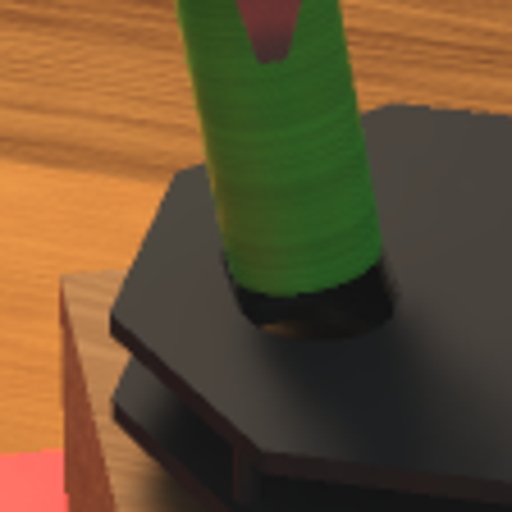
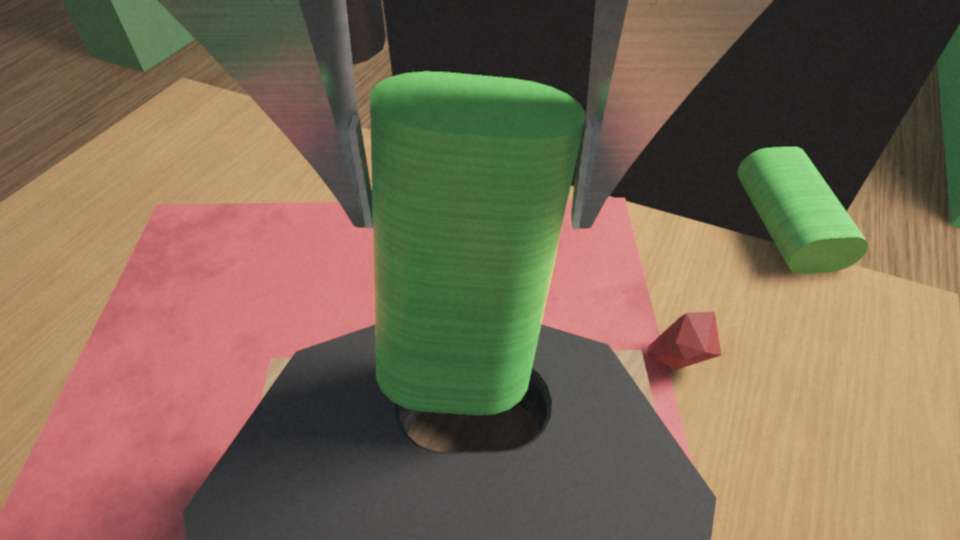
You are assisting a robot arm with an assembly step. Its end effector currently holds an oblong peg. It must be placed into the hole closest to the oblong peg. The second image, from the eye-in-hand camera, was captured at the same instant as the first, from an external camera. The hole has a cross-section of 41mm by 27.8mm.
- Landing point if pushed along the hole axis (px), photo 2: (454, 393)
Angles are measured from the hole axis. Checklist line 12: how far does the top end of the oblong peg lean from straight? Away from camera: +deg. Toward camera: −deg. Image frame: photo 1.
4°
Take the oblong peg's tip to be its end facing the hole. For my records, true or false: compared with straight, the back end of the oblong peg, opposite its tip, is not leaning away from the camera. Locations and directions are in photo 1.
False
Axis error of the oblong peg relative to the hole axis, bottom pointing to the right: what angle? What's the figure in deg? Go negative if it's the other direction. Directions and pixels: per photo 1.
10
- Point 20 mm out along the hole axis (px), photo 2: (472, 361)
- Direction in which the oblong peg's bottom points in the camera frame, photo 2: [-0.09, 0.78, 0.62]
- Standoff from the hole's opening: 1.11 cm
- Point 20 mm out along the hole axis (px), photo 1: (312, 179)
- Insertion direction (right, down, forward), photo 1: [-0.02, 0.85, 0.52]
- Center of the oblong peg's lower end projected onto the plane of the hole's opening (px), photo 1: (300, 292)
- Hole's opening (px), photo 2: (473, 402)
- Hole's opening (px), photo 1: (311, 275)
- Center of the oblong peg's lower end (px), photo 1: (301, 239)
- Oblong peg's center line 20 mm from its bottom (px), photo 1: (282, 138)
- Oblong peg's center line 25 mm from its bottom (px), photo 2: (459, 300)
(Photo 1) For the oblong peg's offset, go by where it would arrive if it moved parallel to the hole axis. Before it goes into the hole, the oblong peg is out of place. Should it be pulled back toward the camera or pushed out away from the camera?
Pushed out
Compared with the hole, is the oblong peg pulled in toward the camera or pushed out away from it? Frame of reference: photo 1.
Pulled in
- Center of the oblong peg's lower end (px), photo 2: (452, 371)
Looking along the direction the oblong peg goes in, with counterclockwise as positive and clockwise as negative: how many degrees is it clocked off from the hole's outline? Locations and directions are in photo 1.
-2°
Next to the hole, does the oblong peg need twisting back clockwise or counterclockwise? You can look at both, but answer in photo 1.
counterclockwise
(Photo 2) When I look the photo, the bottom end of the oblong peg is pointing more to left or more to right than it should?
left
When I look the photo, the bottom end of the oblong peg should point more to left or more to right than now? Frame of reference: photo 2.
right
